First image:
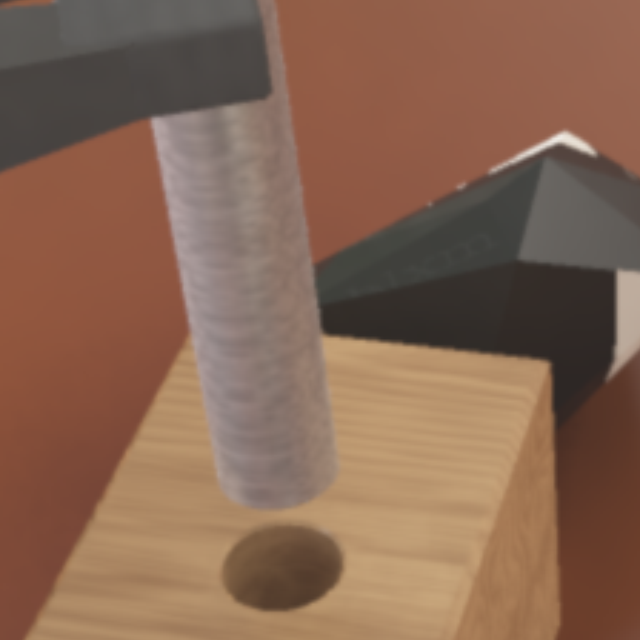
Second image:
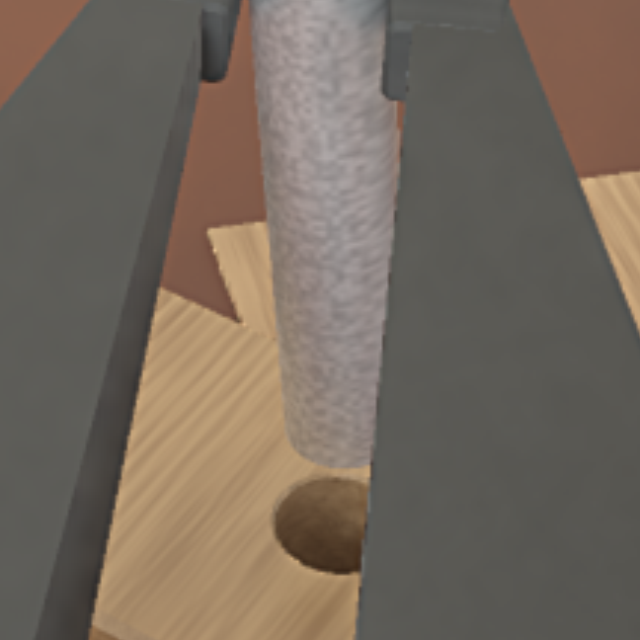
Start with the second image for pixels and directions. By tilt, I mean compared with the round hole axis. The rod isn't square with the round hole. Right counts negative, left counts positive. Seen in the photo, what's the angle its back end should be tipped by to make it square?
-6°
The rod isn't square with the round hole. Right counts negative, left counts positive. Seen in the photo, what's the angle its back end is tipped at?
6°
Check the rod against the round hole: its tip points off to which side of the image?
Right
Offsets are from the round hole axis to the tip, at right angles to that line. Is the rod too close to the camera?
No.
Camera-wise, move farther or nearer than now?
Nearer
